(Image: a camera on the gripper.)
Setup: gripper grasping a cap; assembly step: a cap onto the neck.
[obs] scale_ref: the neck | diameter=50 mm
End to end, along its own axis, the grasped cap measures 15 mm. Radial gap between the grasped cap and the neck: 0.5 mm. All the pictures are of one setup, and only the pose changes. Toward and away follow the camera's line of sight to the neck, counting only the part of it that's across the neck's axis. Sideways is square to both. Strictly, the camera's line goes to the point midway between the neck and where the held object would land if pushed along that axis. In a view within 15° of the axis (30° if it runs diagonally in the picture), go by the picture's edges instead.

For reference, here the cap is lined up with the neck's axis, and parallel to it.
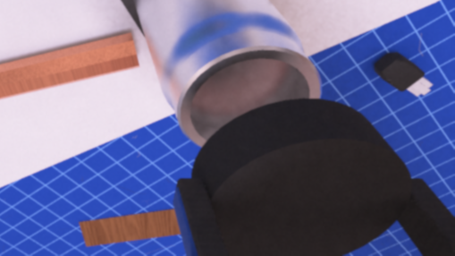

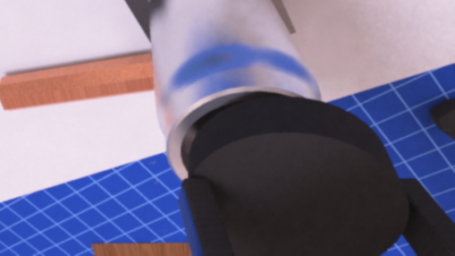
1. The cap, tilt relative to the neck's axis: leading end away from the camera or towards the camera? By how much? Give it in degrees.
away, 4°
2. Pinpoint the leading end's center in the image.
(282, 168)
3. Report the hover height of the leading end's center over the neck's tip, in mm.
5.6 mm

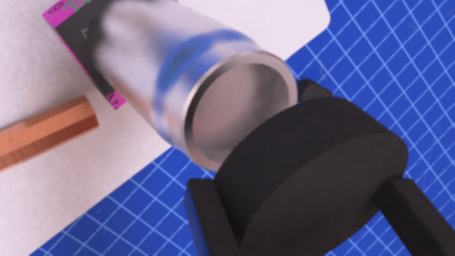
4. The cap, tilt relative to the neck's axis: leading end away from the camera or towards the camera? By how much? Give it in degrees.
towards, 10°
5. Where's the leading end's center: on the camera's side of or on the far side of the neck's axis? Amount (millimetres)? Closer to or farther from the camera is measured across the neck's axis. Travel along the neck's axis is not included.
camera's side, 6.6 mm
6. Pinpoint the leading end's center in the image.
(285, 168)
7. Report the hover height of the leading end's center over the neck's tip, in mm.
31.4 mm

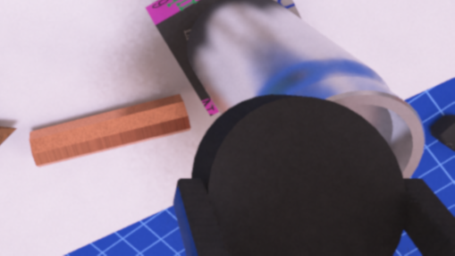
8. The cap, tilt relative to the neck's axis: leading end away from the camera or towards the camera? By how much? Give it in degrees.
away, 21°
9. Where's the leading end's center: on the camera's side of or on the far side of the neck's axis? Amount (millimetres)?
camera's side, 18.8 mm
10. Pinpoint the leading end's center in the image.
(279, 183)
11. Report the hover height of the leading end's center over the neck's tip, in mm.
12.4 mm

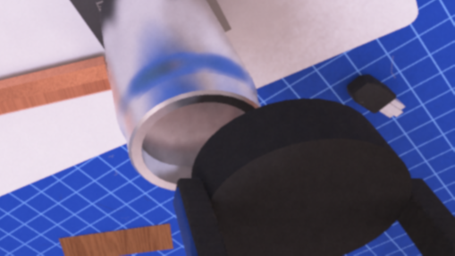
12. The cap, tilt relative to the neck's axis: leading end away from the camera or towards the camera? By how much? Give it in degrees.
0°
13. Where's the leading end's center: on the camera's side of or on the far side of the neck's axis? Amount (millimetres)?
camera's side, 3.7 mm
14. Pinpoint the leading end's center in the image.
(281, 166)
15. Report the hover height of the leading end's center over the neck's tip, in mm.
20.8 mm

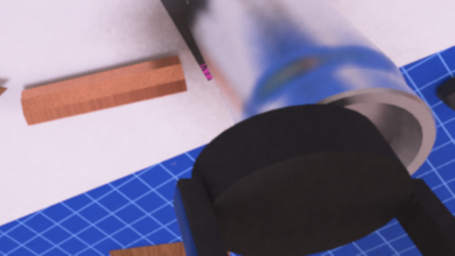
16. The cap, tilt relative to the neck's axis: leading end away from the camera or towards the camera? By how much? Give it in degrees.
towards, 7°
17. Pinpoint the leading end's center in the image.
(281, 164)
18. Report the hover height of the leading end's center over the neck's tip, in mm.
4.0 mm

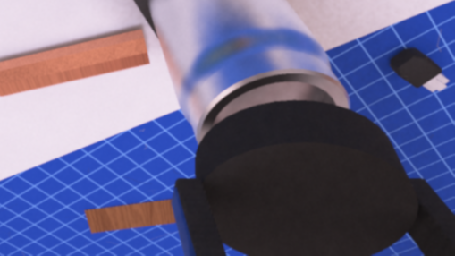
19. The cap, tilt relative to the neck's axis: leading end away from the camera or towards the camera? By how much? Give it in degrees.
away, 7°
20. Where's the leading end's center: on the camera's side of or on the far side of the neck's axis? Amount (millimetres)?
camera's side, 4.1 mm
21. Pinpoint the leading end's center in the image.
(288, 166)
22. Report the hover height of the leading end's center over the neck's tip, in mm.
18.1 mm

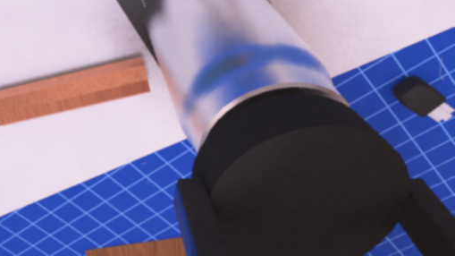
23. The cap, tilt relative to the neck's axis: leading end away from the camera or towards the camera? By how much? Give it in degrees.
away, 6°
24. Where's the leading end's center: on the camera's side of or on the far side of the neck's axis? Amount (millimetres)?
camera's side, 4.2 mm
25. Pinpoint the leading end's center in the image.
(280, 170)
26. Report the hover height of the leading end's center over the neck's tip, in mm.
12.4 mm
